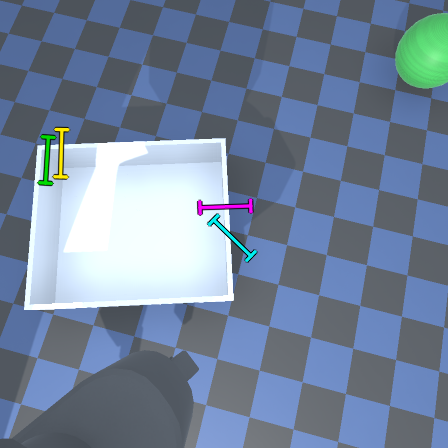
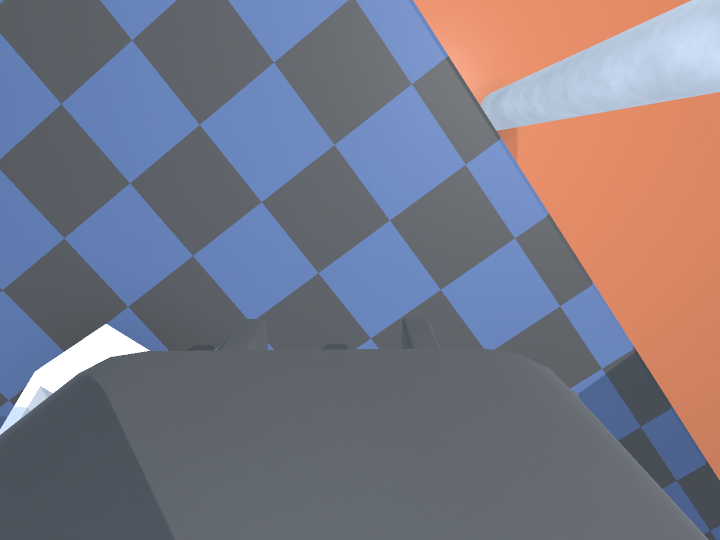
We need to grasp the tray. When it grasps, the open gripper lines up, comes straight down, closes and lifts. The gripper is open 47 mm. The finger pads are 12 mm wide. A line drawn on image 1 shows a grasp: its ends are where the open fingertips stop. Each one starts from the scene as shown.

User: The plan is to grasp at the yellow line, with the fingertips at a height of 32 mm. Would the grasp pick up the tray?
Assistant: Yes.

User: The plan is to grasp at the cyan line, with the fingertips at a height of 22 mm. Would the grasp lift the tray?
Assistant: Yes.

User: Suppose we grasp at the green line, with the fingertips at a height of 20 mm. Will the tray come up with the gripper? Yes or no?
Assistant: No
